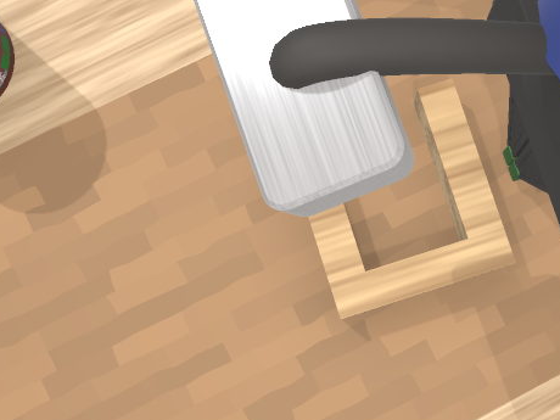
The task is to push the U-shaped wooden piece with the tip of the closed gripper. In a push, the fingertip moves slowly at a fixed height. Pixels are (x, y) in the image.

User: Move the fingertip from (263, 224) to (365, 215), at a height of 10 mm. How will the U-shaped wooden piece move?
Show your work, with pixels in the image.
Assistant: In the image, it goes mostly right.
The center of mass is at (401, 216).
The push's line passes through the center of mass.
Pushing right, through the center of mass, slides it with almost no turn.
Answer: It slides along with almost no turn.
